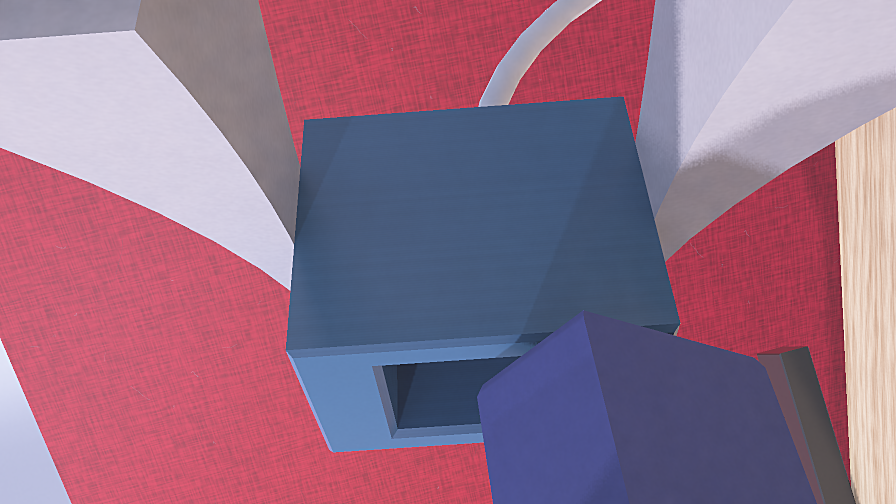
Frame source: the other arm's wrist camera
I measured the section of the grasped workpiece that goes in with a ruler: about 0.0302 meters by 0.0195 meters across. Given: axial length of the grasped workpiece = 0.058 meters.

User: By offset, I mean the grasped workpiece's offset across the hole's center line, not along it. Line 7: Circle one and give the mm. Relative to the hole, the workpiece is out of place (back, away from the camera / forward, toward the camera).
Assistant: Forward, toward the camera, 8.0 mm
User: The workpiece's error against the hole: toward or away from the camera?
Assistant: Toward
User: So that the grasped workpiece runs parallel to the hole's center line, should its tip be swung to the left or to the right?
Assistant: Right
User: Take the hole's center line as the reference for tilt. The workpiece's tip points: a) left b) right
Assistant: a
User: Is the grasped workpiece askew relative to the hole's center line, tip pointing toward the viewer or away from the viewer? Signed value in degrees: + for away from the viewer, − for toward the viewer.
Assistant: -2
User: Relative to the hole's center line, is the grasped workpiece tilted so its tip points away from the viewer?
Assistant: No
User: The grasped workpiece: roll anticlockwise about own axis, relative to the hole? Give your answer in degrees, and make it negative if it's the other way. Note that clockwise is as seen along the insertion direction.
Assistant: -37
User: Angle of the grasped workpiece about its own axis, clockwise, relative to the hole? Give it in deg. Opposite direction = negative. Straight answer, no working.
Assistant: 37
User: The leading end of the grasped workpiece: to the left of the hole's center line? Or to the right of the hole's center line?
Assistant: Right
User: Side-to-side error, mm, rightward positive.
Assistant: 15.0 mm
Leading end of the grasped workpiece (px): (620, 371)
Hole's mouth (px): (504, 397)
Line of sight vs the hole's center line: 64°
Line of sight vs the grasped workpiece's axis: 65°
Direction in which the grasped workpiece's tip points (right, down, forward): [-0.12, -0.81, 0.57]
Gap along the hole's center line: 2.2 mm
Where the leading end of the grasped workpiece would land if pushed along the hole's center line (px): (617, 355)
